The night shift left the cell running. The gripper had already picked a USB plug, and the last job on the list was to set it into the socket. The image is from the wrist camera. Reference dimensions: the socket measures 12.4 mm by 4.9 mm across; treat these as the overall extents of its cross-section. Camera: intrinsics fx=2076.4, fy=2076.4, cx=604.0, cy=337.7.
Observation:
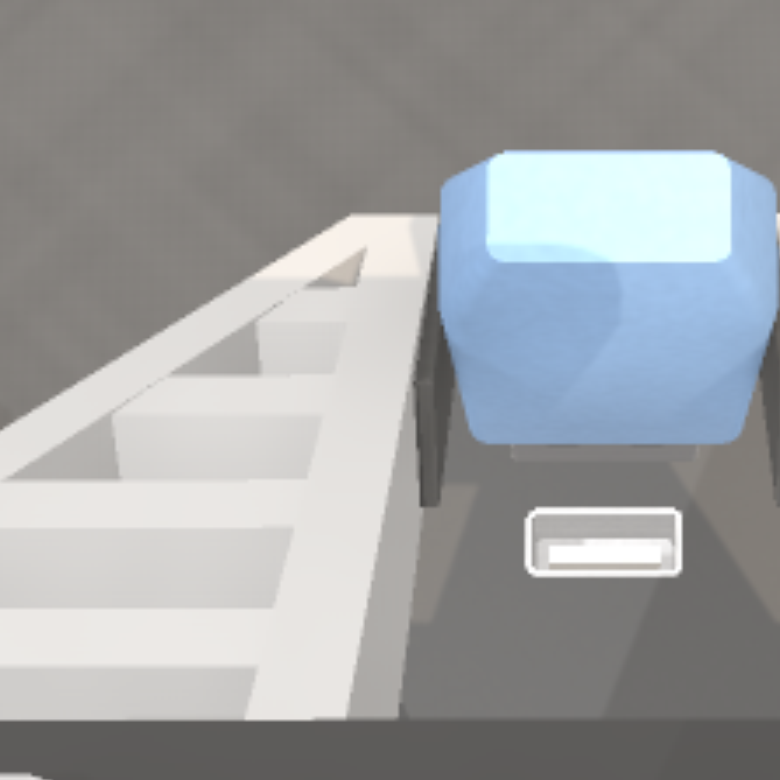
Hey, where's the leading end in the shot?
(604, 428)
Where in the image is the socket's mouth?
(604, 542)
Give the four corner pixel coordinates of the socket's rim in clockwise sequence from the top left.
(532, 514), (676, 514), (677, 570), (531, 570)
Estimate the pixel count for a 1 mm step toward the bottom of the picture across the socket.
11.6
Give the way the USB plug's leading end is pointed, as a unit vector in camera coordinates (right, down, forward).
[0.00, 0.27, 0.96]
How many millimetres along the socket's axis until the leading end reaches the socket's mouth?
Unclear from nearly end-on: about 37 to 56 mm. A look from the side would help.
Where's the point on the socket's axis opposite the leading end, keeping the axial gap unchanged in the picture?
(605, 428)
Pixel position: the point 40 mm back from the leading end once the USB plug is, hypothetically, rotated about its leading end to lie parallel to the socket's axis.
(605, 233)
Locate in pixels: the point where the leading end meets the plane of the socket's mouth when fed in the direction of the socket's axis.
(604, 542)
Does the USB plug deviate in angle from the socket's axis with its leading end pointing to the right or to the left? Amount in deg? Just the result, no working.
0 deg
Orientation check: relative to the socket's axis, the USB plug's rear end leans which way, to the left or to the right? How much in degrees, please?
0 deg
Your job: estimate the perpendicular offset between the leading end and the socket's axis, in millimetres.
0.0 mm
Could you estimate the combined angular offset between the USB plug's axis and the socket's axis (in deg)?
0 deg
